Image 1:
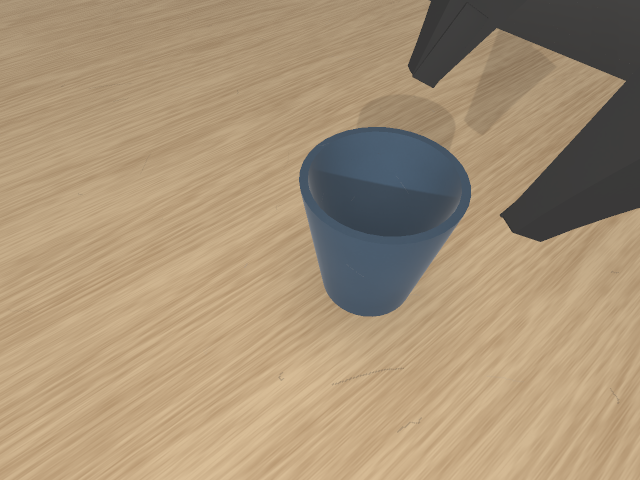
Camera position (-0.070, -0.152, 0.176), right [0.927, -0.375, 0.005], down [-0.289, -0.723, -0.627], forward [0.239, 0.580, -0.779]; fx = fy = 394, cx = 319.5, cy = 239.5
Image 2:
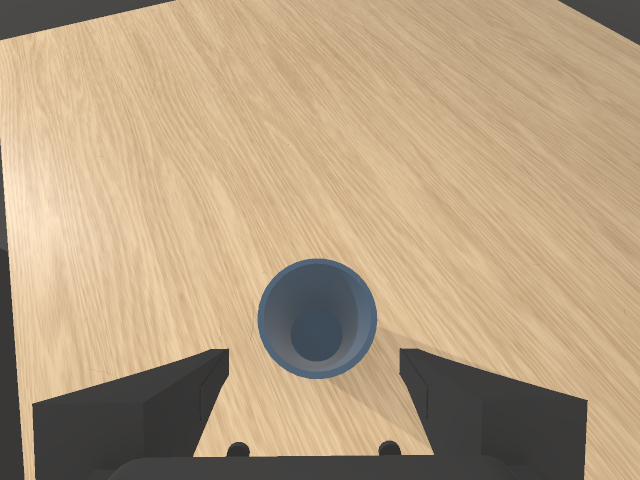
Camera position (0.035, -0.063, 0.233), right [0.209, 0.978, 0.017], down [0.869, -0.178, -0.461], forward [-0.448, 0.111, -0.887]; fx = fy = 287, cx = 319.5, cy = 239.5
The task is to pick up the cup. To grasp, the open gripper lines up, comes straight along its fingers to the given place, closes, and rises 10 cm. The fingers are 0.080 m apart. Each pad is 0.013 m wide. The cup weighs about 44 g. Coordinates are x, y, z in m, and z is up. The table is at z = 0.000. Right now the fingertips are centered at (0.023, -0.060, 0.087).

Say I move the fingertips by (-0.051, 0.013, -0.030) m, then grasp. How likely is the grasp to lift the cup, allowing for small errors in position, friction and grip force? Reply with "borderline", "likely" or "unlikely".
likely

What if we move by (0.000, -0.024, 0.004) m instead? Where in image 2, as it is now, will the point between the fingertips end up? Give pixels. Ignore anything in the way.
(263, 372)

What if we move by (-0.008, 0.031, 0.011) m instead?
(377, 325)

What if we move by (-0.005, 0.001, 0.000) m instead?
(315, 350)

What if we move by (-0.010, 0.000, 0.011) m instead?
(310, 336)
